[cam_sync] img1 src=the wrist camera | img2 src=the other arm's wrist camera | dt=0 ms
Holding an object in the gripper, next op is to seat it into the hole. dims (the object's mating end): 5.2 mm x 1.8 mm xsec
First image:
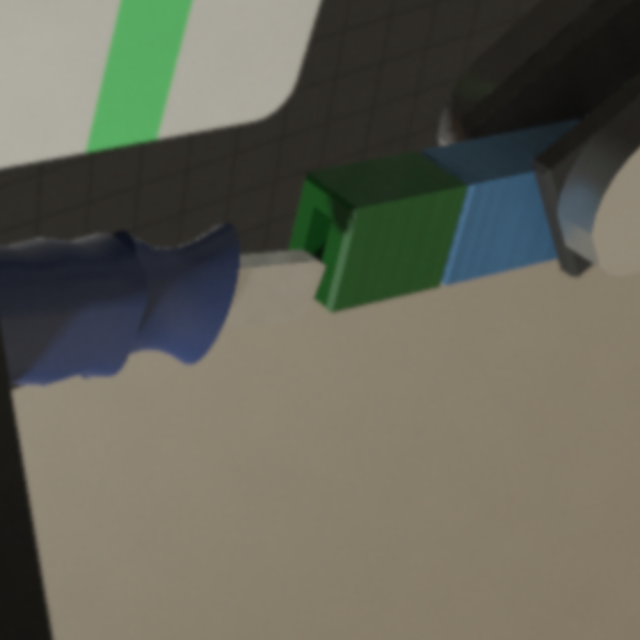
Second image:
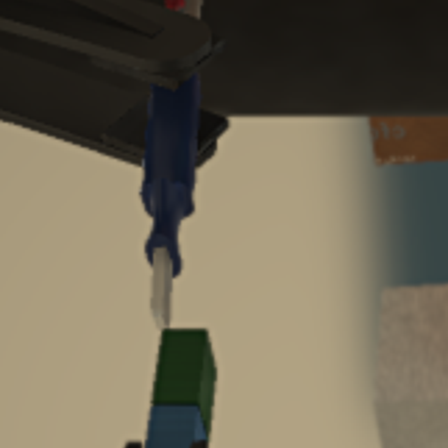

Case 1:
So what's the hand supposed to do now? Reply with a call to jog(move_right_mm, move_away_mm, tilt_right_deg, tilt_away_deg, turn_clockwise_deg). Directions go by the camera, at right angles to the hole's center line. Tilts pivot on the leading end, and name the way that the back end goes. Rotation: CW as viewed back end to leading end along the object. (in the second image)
jog(4.6, -1.2, 5, 8, -1)

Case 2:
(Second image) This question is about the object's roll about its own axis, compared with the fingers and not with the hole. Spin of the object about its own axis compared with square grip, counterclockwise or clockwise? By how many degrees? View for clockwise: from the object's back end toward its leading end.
clockwise, 5°

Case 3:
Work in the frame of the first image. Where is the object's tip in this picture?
(311, 284)

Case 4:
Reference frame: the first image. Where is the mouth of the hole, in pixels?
(315, 243)

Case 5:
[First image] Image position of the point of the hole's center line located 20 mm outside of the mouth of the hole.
(109, 287)

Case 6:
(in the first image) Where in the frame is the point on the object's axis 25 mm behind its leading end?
(60, 309)

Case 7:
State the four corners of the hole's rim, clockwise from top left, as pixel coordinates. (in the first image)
(314, 206), (332, 219), (317, 280), (299, 266)

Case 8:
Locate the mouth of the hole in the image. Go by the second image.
(190, 348)

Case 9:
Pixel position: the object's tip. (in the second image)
(160, 323)

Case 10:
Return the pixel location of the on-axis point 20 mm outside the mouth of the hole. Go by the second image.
(205, 240)

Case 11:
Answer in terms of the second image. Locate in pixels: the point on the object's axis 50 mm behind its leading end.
(178, 60)

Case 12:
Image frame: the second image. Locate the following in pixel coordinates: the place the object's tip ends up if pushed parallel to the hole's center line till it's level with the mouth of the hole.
(156, 349)

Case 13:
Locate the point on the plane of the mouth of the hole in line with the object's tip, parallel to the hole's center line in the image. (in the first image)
(355, 273)

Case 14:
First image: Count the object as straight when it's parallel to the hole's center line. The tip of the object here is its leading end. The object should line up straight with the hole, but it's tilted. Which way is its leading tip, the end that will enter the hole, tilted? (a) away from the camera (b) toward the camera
a

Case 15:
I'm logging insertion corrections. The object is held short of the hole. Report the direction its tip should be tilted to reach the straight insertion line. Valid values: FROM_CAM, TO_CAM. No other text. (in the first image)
TO_CAM
